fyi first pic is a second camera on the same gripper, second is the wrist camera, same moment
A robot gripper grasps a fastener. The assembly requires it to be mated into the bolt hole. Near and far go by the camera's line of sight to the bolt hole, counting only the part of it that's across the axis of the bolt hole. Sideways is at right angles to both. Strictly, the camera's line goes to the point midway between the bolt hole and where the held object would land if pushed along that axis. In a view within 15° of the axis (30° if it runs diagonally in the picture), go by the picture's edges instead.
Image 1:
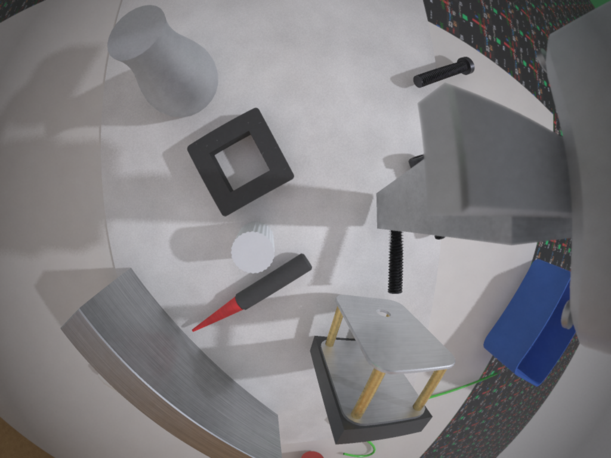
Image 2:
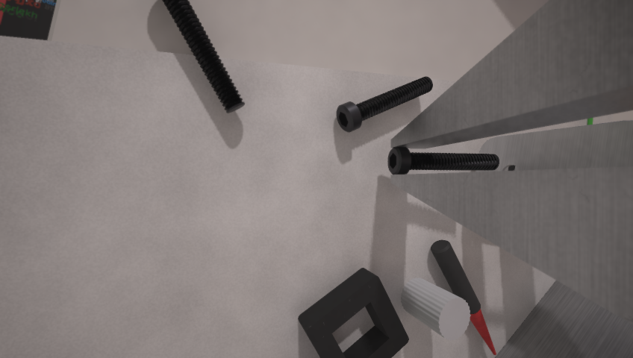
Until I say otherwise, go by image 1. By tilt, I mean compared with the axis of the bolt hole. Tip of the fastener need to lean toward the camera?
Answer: No
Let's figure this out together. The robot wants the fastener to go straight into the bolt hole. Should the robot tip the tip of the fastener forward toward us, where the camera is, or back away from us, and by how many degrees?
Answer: Back away from us, 2 degrees.
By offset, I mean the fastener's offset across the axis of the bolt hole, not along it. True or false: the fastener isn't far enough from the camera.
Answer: False
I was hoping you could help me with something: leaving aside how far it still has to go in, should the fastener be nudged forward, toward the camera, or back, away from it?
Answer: forward
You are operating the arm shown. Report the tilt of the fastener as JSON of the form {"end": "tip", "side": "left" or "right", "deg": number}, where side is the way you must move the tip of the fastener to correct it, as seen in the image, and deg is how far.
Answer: {"end": "tip", "side": "left", "deg": 17}
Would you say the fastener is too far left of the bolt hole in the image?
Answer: No
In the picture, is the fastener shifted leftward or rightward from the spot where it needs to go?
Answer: It's shifted rightward.
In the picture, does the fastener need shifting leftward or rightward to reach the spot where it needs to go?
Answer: It needs shifting leftward.
